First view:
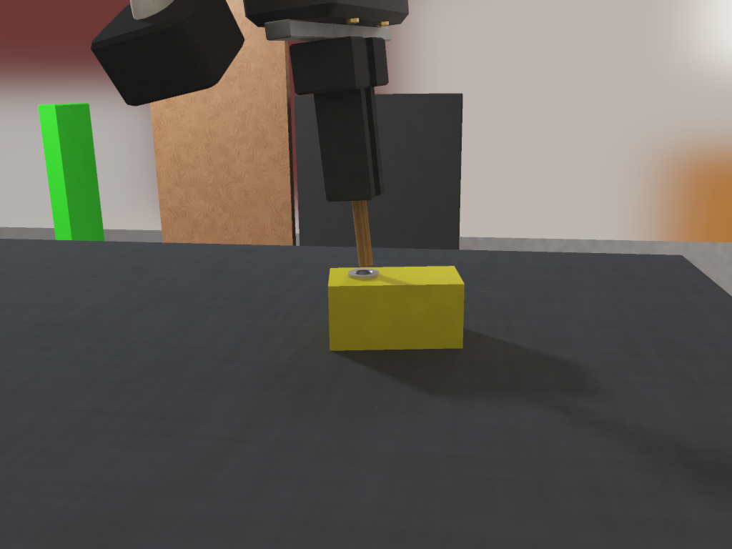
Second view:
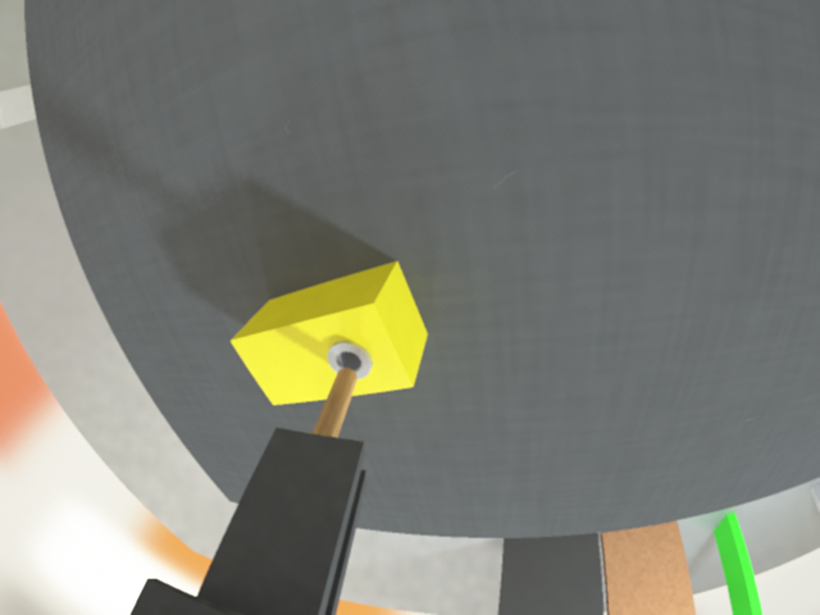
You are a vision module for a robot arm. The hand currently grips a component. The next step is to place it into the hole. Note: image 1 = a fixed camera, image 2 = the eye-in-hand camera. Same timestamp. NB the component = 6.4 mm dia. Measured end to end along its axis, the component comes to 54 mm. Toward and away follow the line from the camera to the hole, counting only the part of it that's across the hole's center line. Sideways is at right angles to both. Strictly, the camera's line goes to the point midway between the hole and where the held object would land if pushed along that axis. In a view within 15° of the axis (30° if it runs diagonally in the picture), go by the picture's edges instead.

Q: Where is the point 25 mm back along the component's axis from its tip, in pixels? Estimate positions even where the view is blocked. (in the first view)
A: (360, 211)
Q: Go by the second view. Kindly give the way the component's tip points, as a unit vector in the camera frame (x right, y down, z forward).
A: [0.11, -0.47, 0.88]
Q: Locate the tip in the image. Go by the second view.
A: (347, 375)
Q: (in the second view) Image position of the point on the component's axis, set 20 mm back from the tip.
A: (330, 421)
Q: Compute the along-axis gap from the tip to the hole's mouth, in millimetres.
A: 2.2 mm
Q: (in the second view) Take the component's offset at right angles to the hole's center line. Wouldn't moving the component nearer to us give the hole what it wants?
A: Yes
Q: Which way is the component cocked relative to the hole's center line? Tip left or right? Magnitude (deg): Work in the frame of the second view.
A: left, 3°
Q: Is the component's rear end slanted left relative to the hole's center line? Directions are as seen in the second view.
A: no
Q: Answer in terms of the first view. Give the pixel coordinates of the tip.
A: (366, 265)
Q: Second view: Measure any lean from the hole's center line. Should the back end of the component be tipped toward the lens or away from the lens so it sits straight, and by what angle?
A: Away from the lens, 4°
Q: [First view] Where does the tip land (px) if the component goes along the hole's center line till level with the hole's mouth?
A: (366, 270)
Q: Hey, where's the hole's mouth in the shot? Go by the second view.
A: (349, 362)
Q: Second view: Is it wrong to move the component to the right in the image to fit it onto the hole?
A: Yes
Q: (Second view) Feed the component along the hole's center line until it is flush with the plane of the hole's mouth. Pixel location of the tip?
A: (350, 370)
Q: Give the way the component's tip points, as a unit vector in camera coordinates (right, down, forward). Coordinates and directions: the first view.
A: [0.10, 0.96, 0.27]
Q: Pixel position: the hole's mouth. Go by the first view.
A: (363, 272)
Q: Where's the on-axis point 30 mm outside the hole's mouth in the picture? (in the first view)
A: (362, 205)
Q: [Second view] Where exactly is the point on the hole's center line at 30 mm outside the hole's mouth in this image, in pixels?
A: (311, 436)
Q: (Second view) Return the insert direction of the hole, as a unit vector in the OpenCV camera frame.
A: [0.19, -0.50, 0.85]
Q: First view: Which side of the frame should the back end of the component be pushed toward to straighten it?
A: Right
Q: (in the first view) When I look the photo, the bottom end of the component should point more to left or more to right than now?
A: left
